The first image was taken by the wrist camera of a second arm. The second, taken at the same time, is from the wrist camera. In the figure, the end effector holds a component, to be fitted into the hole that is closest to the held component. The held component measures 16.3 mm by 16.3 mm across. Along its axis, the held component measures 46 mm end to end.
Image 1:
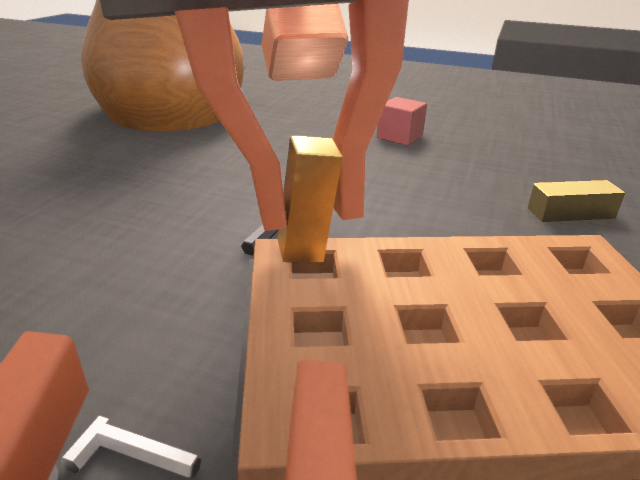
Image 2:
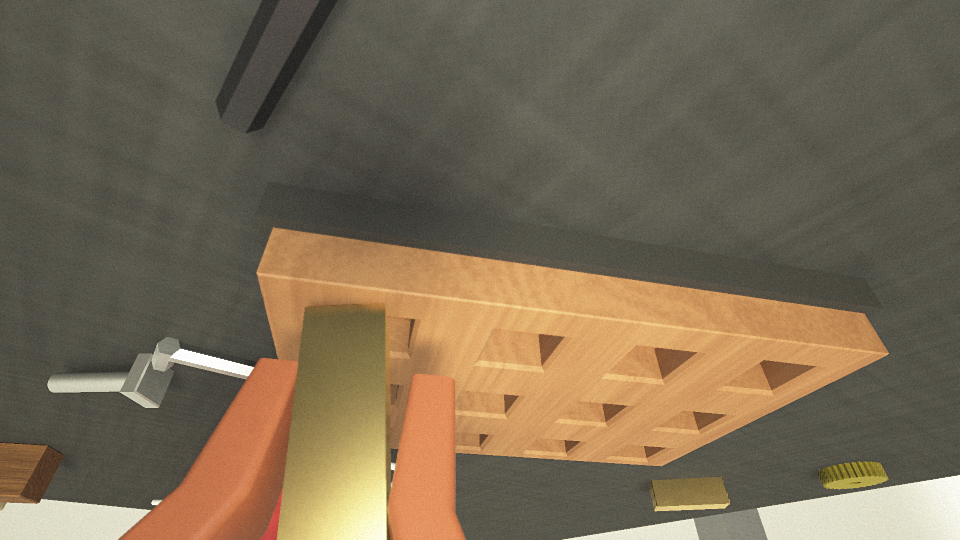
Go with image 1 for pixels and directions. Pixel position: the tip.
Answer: [299, 251]
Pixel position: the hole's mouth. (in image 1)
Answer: [313, 263]
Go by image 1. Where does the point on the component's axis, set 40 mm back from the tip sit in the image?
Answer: [313, 160]
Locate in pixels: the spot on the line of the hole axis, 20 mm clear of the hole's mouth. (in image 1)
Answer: [315, 219]
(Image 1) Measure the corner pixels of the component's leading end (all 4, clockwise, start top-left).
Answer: [278, 241], [314, 241], [321, 262], [283, 262]
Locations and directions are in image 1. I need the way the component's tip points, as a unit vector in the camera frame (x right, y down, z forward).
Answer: [-0.15, 0.85, 0.51]
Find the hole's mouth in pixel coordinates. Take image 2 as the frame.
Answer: [373, 336]
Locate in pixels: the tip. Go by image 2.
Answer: [350, 322]
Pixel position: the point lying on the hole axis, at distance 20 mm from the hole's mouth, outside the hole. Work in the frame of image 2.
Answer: [361, 419]
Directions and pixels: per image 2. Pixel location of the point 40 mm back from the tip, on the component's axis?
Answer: [340, 525]
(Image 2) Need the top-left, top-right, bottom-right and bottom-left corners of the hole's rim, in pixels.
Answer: [335, 312], [415, 321], [406, 356], [336, 349]
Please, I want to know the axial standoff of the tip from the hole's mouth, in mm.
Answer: 1.2 mm
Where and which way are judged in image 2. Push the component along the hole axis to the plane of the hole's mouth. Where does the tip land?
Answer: [351, 318]
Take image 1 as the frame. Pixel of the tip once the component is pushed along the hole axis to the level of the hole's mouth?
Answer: [299, 254]
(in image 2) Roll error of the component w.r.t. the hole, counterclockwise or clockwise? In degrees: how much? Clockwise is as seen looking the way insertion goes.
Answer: Counterclockwise, 8°
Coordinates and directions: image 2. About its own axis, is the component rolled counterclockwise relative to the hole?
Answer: Yes
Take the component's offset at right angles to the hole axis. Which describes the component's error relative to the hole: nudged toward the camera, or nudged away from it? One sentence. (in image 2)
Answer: It's nudged toward the camera.
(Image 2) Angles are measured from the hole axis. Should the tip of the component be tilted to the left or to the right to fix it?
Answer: The tip should be tilted to the right.
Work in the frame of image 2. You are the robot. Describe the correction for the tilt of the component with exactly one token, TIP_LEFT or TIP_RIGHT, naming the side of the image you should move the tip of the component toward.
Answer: TIP_RIGHT
